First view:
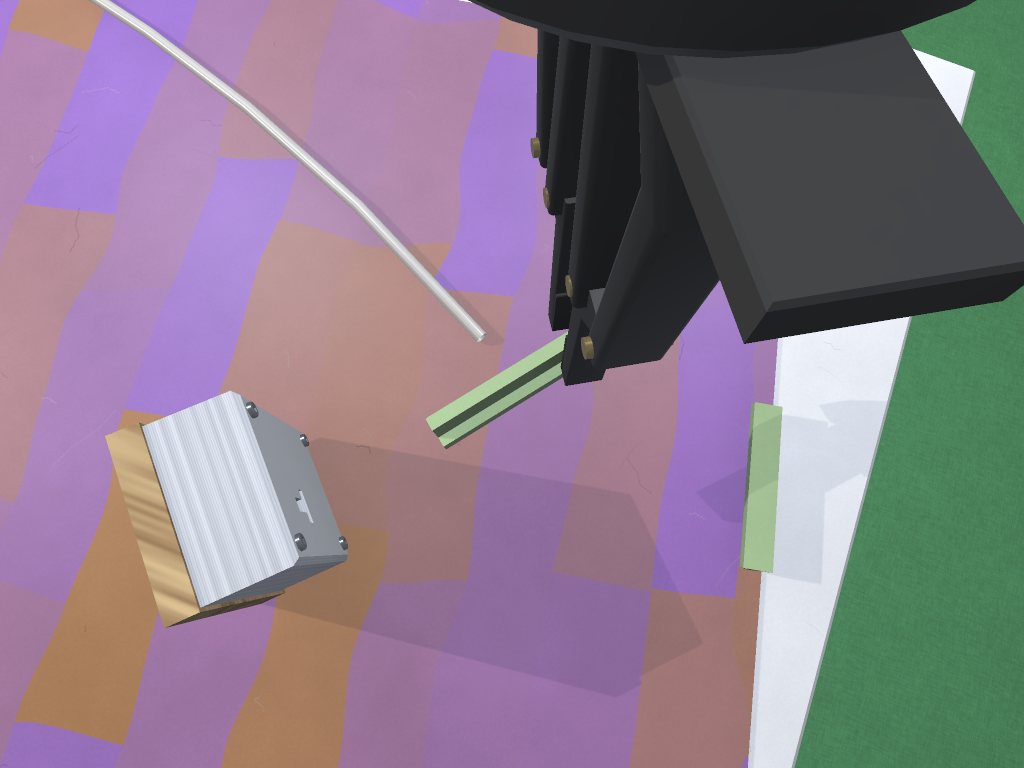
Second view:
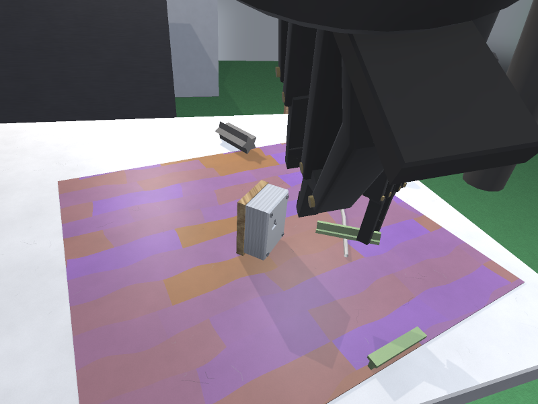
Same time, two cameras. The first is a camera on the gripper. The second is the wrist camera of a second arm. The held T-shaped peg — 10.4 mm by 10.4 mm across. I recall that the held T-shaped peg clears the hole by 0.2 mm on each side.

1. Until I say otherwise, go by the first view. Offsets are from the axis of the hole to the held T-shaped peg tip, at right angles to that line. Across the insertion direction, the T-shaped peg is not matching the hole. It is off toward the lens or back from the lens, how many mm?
Toward the lens, 13.0 mm.
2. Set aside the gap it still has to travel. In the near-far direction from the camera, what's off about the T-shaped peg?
It's too near the camera.
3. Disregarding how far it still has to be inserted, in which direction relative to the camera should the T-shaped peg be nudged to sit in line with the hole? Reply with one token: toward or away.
away
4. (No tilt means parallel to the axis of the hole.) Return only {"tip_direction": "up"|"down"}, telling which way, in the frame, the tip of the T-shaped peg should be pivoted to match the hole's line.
{"tip_direction": "up"}
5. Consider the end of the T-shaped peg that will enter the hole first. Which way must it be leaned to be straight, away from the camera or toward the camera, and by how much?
Toward the camera, 4°
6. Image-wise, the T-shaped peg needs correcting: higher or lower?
Lower
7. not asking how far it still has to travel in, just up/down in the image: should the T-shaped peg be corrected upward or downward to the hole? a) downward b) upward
a
